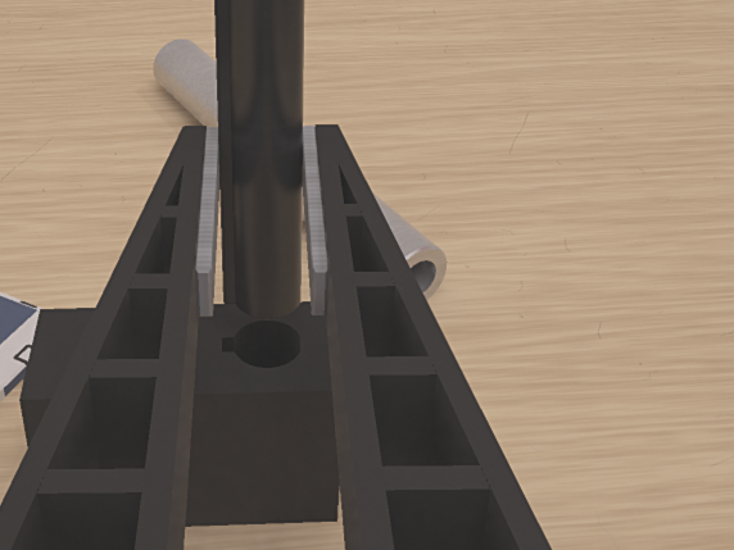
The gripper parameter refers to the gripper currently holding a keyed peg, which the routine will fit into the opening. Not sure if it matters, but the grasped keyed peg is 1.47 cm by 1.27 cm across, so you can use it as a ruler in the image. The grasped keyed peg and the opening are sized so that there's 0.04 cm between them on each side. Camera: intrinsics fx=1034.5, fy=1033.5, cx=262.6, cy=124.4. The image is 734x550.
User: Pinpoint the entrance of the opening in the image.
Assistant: x=267, y=343
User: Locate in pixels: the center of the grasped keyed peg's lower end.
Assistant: x=267, y=299
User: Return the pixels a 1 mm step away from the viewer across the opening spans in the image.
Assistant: 3.6
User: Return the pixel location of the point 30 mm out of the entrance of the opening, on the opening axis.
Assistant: x=266, y=216
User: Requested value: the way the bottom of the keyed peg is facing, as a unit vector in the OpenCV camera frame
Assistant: [0.01, 0.89, 0.45]
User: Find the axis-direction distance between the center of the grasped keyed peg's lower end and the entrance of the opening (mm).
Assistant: 9.9
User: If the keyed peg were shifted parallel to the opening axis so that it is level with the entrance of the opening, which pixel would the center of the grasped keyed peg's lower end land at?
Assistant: x=267, y=338
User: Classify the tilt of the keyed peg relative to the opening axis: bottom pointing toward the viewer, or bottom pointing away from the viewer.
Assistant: toward
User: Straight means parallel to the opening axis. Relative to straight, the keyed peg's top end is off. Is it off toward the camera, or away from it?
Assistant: away
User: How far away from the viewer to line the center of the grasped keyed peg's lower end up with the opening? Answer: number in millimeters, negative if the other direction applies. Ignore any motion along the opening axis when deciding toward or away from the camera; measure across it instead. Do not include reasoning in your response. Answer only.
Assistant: -1.3
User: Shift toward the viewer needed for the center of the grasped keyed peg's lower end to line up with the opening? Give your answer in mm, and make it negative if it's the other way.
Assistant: +1.3
